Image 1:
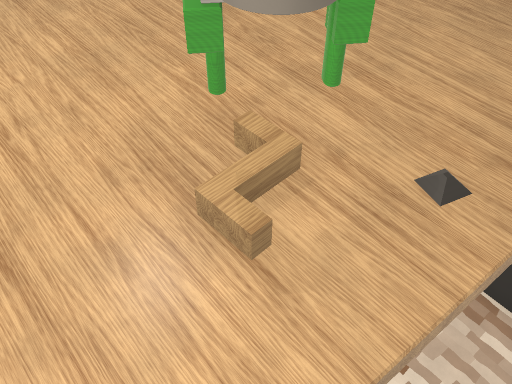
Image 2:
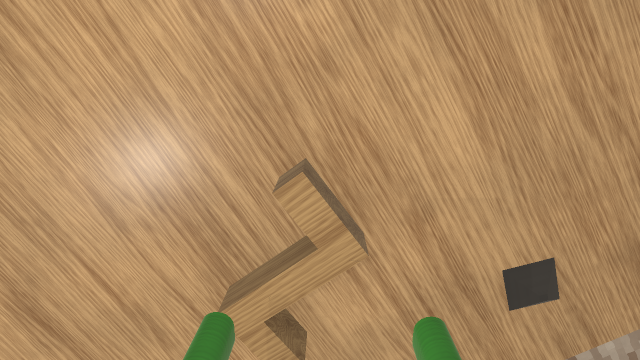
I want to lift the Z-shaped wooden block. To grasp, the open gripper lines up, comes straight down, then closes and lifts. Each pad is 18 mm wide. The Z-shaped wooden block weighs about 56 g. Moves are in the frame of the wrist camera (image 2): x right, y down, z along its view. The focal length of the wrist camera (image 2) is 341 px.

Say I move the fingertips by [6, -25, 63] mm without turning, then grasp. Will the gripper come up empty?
No

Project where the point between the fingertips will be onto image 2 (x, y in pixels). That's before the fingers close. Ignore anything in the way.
[332, 239]

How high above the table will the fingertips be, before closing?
16 mm
